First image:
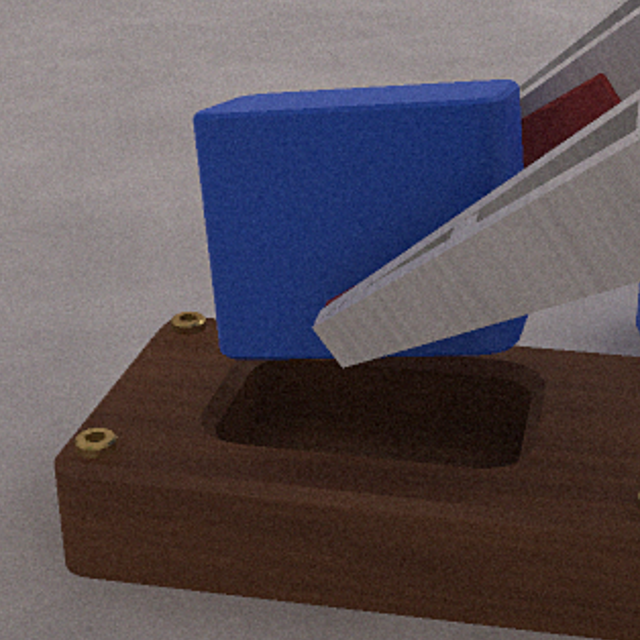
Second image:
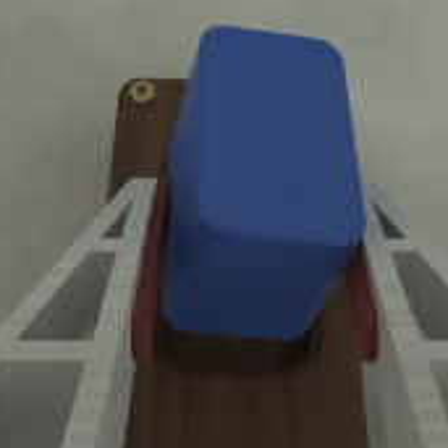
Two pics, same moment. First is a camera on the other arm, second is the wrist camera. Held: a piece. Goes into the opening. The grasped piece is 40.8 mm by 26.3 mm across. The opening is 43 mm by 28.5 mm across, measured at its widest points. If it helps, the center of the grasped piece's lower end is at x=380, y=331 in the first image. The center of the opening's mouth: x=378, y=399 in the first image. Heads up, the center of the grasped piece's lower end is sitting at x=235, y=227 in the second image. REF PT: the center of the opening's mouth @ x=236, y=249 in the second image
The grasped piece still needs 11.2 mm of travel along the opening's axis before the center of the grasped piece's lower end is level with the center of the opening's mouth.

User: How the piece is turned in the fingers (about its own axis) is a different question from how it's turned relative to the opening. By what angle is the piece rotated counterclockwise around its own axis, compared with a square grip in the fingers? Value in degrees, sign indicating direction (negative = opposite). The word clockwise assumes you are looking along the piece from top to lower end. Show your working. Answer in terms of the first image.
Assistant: Across its lower end, its midline runs from x=244, y=335 to x=520, y=328
Square in the fingers, that would run from x=245, y=334 to x=520, y=328
So it's rolled about 1° counterclockwise
So: +1
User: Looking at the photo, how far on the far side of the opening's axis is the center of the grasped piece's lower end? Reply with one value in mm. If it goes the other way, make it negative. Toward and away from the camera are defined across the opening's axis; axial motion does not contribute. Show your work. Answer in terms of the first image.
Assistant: The first image: lower end at x=380, y=331, opening at x=378, y=399
The second image: lower end at x=235, y=227, opening at x=236, y=249
Let g be the gap along the axis, d the offset away from the first image's camera, and s the offset to the right in the first image
s ≈ 0.2 mm
In the first image it looks 9.5 mm out along the axis: 0.88 g + 0.48 d = 9.5
In the second image it looks -0.8 mm across the axis (right is positive): 0.94 d + 0.33 s = -0.8
Solving: g = 11.3 mm, d = -0.9 mm
So: -0.9
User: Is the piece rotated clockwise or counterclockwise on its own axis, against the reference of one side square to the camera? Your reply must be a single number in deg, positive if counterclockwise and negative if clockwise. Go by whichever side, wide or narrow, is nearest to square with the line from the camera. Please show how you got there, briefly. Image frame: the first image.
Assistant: Across its lower end, its midline runs from x=244, y=335 to x=520, y=328
Square to the camera, that would run from x=238, y=343 to x=520, y=319
So it's rolled about 13° clockwise
So: -13
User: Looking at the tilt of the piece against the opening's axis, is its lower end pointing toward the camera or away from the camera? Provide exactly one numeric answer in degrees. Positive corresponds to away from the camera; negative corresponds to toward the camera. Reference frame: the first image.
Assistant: -10
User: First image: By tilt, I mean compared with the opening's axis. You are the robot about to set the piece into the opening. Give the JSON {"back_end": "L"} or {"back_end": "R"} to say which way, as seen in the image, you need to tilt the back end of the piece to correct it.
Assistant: {"back_end": "R"}
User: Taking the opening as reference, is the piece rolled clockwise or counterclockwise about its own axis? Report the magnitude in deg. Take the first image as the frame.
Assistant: 0°
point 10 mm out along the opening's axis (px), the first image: x=378, y=336
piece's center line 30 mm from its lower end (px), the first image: x=361, y=116
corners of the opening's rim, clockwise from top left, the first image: x=260, y=343, x=535, y=369, x=516, y=464, x=203, y=432
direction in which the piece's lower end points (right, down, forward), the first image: [0.07, 0.96, 0.27]
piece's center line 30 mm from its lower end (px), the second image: x=274, y=132
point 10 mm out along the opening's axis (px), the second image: x=239, y=228
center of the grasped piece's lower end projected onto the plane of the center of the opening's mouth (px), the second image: x=231, y=251
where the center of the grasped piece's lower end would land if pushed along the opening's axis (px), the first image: x=379, y=402
